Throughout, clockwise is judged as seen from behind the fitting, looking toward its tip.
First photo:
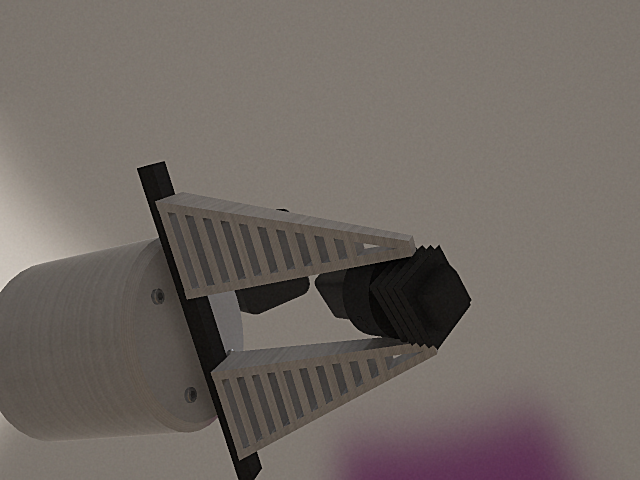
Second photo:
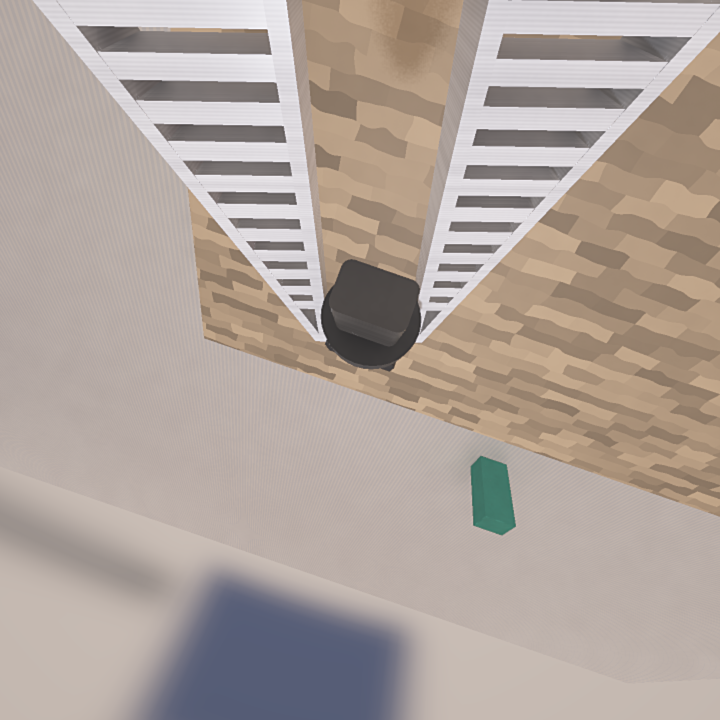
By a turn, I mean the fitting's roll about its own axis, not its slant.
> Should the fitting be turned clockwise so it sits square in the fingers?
no

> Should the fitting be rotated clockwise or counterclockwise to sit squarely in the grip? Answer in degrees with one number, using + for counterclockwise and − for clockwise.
19

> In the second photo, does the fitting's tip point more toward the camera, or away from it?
away
